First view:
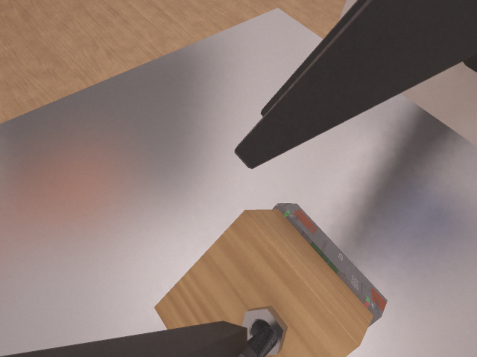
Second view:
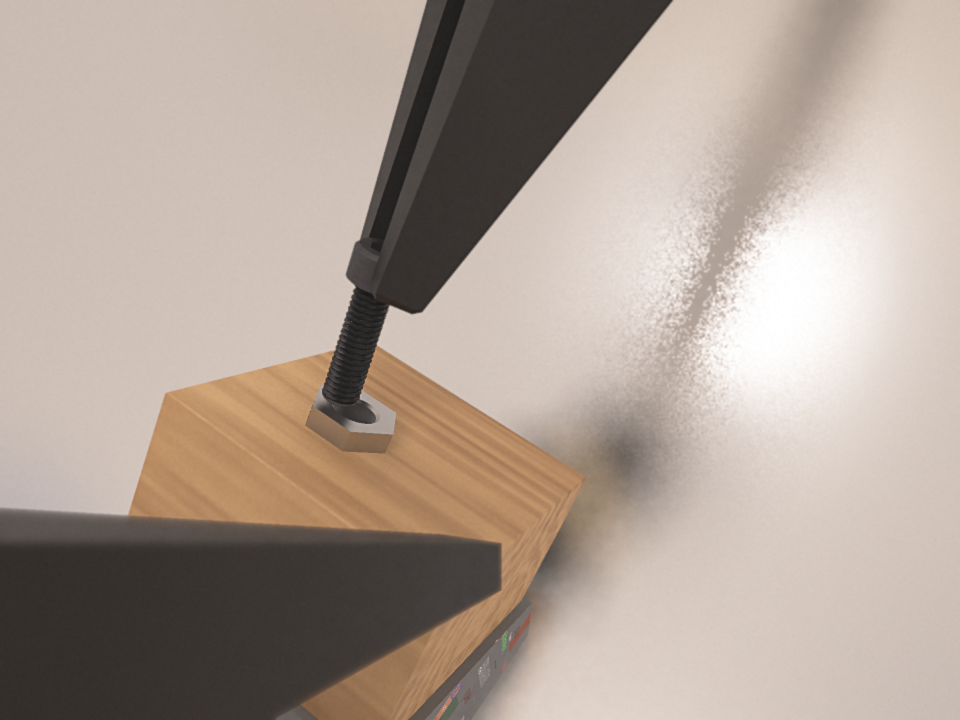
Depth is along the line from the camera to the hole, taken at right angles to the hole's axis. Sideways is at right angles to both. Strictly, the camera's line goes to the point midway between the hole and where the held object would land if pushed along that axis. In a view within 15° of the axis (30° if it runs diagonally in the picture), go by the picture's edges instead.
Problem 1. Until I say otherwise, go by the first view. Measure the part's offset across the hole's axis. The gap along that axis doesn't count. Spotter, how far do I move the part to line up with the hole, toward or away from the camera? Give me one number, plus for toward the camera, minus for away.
-2.8 mm
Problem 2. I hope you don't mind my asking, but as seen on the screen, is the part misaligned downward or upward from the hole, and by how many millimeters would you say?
Downward, 3.1 mm
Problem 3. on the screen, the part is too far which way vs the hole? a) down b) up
a
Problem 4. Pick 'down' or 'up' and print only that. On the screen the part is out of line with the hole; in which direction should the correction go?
up
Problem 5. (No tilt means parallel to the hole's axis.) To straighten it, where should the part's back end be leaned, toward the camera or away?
It should be leaned away from the camera.
